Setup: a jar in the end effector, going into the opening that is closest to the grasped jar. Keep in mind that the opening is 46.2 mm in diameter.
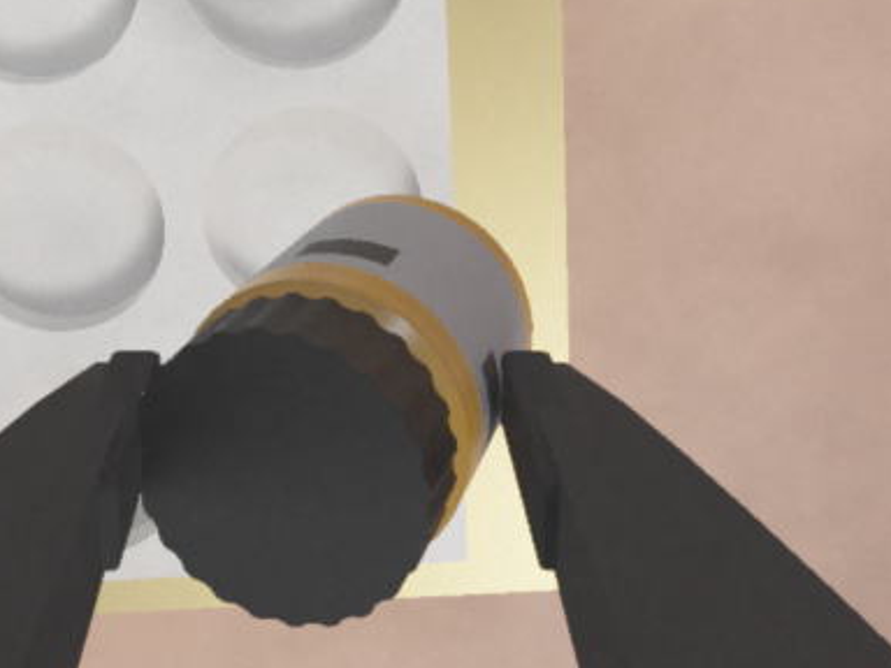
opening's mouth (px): (312, 214)
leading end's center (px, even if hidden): (409, 313)
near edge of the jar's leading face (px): (407, 203)
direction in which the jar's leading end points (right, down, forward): [0.34, -0.21, 0.92]
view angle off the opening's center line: 18°
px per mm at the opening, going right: 4.8
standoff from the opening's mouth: 59.2 mm
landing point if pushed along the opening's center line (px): (393, 201)
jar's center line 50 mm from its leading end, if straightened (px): (431, 473)

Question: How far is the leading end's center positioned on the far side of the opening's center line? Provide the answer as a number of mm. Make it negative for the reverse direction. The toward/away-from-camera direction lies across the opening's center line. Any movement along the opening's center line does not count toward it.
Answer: -2.0

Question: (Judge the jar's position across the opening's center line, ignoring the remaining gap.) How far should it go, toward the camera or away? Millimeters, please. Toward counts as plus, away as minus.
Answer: -2.0 mm

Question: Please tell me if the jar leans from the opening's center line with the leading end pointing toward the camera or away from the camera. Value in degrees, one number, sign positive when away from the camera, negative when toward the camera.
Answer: 1

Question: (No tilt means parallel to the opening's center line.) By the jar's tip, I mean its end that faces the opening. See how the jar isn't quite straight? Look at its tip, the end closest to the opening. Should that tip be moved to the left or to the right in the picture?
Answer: Left

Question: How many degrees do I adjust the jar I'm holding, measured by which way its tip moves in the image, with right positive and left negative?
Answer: -20°
